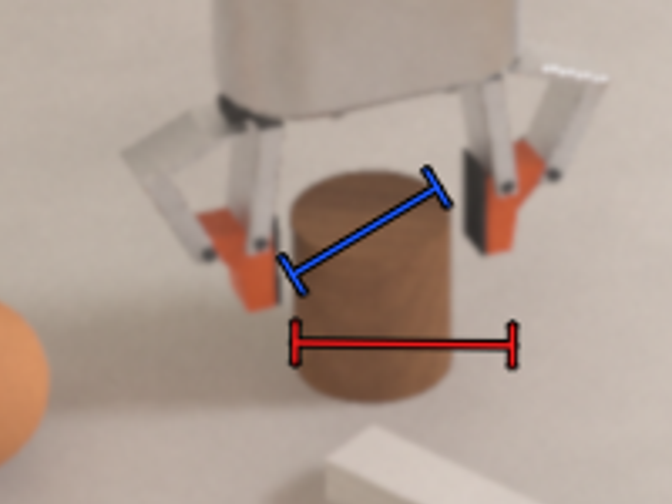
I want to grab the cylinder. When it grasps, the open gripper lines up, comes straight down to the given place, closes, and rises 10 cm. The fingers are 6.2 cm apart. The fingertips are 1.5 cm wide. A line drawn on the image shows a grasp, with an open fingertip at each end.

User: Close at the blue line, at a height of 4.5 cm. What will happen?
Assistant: It's held firmly, and lifts cleanly.
